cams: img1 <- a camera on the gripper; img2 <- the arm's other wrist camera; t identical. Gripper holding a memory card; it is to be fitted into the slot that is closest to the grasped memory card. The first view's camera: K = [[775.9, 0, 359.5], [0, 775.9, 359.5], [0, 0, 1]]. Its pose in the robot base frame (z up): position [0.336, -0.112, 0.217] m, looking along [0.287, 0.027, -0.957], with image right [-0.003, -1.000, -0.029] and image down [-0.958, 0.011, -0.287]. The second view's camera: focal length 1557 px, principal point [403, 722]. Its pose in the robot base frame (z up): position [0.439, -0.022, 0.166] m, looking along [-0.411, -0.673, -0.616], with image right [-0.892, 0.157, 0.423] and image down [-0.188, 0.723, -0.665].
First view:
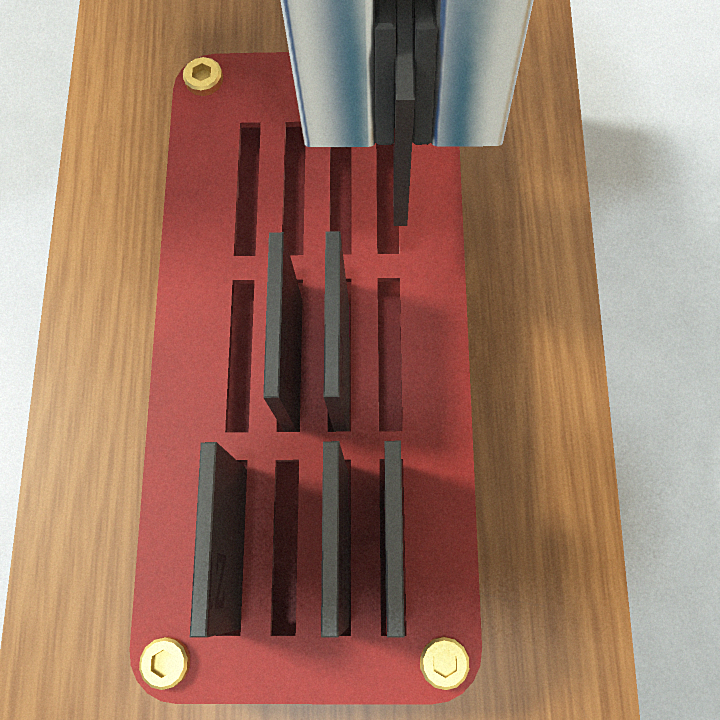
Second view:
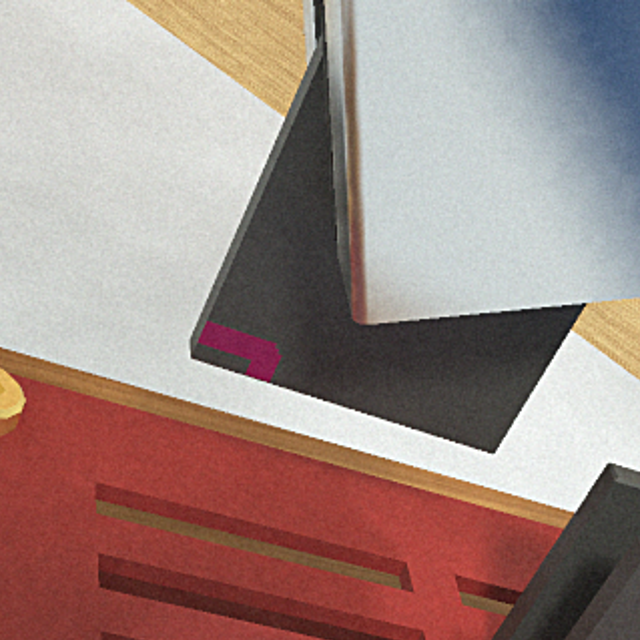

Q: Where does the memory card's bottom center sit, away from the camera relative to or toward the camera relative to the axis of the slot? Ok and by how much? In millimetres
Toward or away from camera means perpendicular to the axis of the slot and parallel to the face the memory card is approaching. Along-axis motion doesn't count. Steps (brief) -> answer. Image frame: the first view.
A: The first view: bottom at [400, 155], slot at [387, 185]
The second view: bottom at [346, 401], slot at [260, 539]
Let g be the gap along the axis, d the offset away from the first view's camera, and s the offset to the right in the first view
s ≈ 1.9 mm
In the first view it looks 4.4 mm out along the axis: 0.49 g + 0.87 d - 0.01 s = 4.4
In the second view it looks 11.6 mm out along the axis: 0.82 g - 0.19 d + 0.54 s = 11.6
Solving: g = 12.4 mm, d = -1.9 mm
Answer: toward, 1.9 mm

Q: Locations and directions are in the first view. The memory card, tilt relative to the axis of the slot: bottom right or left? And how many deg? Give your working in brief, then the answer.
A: Bottom at [400, 155]
30 mm back along its center line: [404, 20]
If it were straight, that would be at [405, 18]
The difference has a component of 1.0 px left
At about 8.53 px/mm, that's 1.0 / 8.53 = 0.1 mm
Its back end leans asin(0.1 / 30) = 0° that way
Answer: 0°

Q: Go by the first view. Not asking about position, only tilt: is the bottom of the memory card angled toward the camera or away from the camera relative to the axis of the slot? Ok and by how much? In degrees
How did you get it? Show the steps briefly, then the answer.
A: Bottom at [400, 155]
30 mm back along its center line: [404, 20]
If it were straight, that would be at [405, 18]
The difference has a component of 2.4 px toward the camera
At about 7.09 px/mm, that's 2.4 / 7.09 = 0.3 mm
Its back end leans asin(0.3 / 30) = 1° that way, so its bottom points away from the camera
Answer: away, 1°

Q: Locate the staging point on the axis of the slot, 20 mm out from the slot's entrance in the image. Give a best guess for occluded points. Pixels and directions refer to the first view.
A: [388, 116]

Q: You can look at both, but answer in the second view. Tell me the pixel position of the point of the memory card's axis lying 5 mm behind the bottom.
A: [375, 345]

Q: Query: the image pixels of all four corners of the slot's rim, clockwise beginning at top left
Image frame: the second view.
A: [95, 481], [406, 562], [414, 592], [96, 513]

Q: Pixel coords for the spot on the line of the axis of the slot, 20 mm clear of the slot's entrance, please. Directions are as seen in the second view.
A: [368, 321]

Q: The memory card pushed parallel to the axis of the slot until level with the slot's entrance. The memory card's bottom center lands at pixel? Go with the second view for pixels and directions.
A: [281, 529]

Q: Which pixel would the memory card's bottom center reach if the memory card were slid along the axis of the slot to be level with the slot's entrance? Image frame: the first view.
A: [398, 195]
